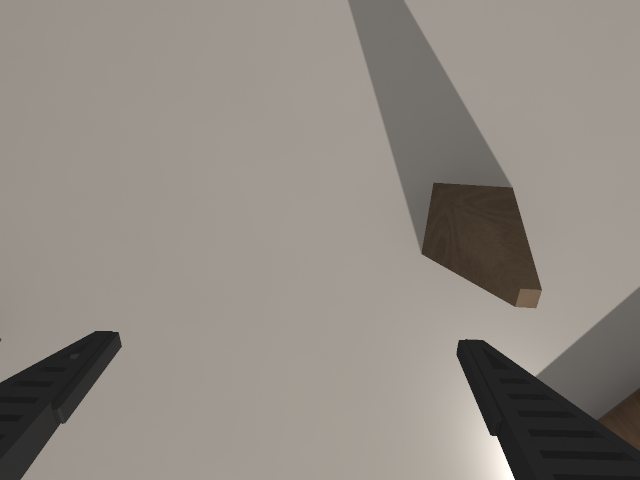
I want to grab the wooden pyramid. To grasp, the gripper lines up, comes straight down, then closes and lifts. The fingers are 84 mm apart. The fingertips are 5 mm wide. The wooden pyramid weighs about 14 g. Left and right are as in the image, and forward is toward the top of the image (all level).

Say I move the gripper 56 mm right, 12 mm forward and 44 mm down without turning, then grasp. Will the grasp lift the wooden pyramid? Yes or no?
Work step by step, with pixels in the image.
Open fingertips: (342, 230) and (597, 234)
Their height above the table: 30 mm
Way in: clear.
The fingers overlap it by 20 mm from their tips.
Width at the pads: 17 mm
Once gripped, the pads press on it about 15° from head-on.
Weight: about 14 g
Center of mass: (479, 239), 7 mm horizontally from the middle of where it's gripped
The pads can hold that.
Answer: Yes
